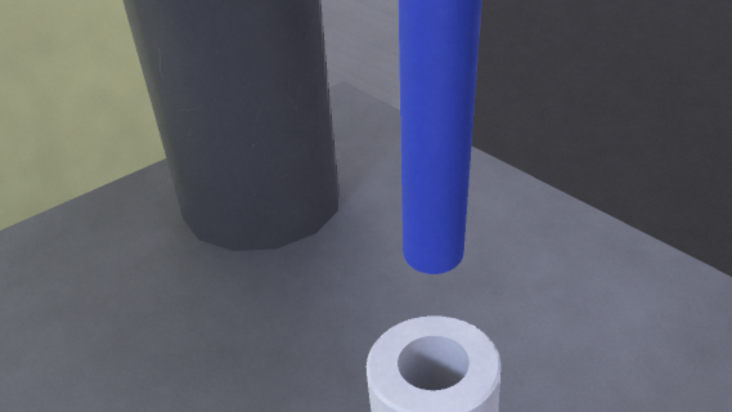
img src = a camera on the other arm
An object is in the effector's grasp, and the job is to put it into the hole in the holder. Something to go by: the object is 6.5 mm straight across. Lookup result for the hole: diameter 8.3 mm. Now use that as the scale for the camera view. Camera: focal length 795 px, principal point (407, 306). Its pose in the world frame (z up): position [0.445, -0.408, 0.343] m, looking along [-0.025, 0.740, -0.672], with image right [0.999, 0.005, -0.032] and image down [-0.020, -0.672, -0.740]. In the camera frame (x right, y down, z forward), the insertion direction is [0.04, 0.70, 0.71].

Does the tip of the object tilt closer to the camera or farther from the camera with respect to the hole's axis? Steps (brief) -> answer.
If it were straight, the object would be seen about 49° from end-on
It's seen about 42° from end-on
Its rear end leans 49 - 42 = 7° closer to the camera, so its tip points farther from the camera
Final answer: Farther
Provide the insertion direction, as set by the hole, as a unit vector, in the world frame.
[0.01, 0.06, -1.00]
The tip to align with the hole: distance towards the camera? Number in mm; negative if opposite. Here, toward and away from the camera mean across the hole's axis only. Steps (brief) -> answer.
Tip at (433, 250), hole at (433, 362)
Gap along the axis ≈ 13.9 mm
Pushed straight in, it lands at (435, 338)
Its miss has a component of 23.6 px farther from the camera
Scale that way ≈ 6.4 px/mm
Offset = 23.6 / 6.4 = 3.7 mm
Final answer: 3.7
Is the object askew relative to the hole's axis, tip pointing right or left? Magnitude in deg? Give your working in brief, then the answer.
Tip at (433, 250)
20 mm back along its center line: (437, 96)
If it were straight, that would be at (429, 81)
The difference has a component of 7.3 px right
At about 11.39 px/mm, that's 7.3 / 11.39 = 0.6 mm
Its rear end leans asin(0.6 / 20) = 2° that way, so its tip points left
Final answer: Left, 2°
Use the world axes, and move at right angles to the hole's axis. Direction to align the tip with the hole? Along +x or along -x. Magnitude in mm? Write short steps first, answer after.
Move right ≈ -0.3 mm, along [1.00, 0.00, 0.01]
Move farther from the camera ≈ -3.7 mm, along [0.00, 1.00, 0.06]
x: -0.3 × 1.0 + -3.7 × 0.0 = -0.3 mm
Final answer: -x, 0.3 mm
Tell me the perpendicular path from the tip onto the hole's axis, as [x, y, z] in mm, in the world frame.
[-0.3, -3.7, -0.2]
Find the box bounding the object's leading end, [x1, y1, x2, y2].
[403, 228, 463, 273]
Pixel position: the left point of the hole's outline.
(397, 363)
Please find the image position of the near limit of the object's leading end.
(433, 274)
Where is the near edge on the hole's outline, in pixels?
(434, 390)
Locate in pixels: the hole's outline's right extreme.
(469, 361)
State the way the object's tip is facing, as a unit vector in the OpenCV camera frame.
[0.01, 0.62, 0.79]
